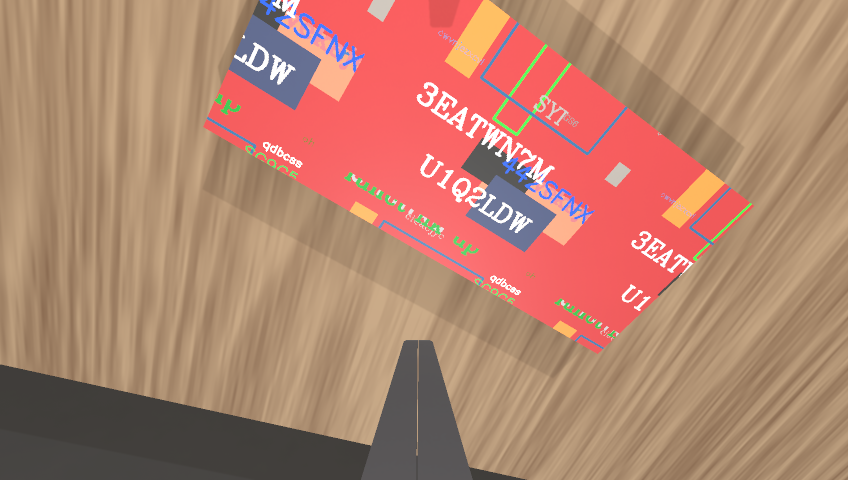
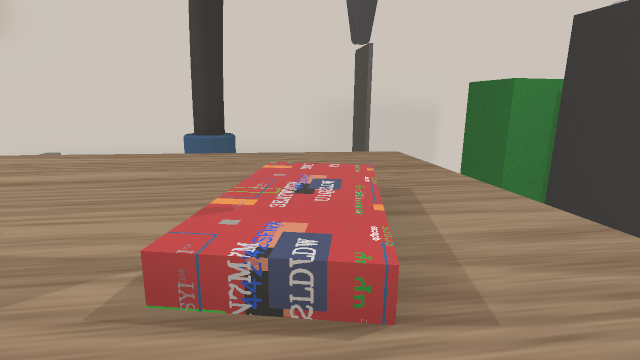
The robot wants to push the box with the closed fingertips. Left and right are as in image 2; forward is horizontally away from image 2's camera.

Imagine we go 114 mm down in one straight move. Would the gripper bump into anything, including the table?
Yes.
